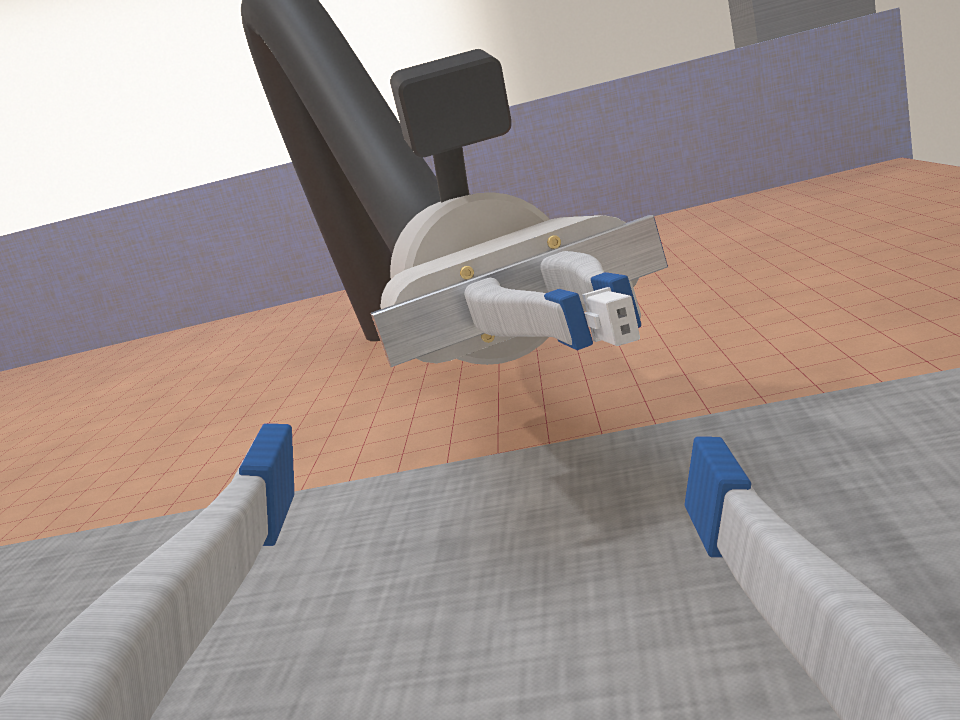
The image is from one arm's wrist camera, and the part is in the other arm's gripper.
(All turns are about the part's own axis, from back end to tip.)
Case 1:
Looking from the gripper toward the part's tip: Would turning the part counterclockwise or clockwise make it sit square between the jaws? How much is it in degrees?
Clockwise, 4°

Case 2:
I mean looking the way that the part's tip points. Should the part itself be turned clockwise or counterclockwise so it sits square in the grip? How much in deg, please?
Clockwise, 4°

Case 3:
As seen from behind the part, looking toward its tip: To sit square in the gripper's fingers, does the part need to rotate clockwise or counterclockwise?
Clockwise

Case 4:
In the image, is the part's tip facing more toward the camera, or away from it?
Toward
